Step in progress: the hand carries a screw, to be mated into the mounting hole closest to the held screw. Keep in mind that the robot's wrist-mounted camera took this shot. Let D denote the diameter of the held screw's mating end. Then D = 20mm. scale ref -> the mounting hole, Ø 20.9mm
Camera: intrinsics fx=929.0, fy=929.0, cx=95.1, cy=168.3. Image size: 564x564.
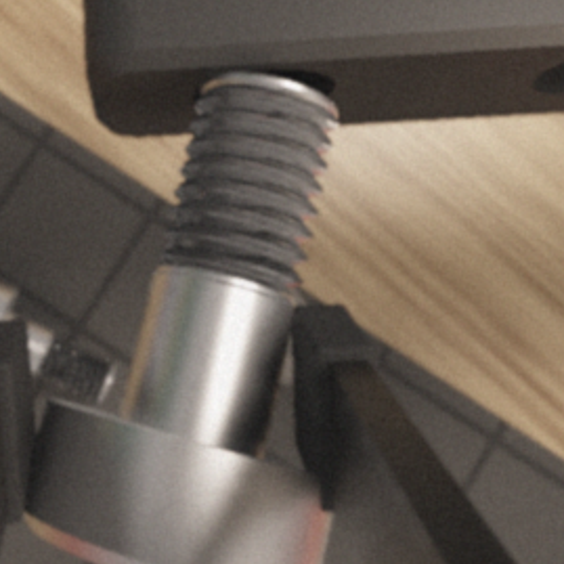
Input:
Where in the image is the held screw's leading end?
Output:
(269, 99)

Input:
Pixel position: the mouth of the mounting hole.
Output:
(263, 93)

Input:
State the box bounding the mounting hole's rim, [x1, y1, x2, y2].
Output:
[192, 68, 335, 114]

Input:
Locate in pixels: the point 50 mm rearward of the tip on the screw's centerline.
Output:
(183, 459)

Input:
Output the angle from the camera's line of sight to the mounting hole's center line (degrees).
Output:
72 degrees

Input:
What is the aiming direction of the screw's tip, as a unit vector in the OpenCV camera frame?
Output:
[0.26, -0.94, 0.23]

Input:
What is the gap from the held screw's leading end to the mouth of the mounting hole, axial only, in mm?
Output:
3 mm

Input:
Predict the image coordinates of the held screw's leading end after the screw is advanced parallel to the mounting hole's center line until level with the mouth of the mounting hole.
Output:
(267, 78)

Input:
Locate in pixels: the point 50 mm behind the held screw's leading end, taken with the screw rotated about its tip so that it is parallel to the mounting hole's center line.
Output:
(303, 473)

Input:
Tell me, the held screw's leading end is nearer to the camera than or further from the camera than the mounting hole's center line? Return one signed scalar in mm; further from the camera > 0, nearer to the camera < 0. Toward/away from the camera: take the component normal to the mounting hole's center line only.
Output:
-6

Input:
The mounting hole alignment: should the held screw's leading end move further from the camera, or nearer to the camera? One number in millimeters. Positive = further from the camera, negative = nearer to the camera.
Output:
+6

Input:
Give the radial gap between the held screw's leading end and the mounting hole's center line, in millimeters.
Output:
7 mm
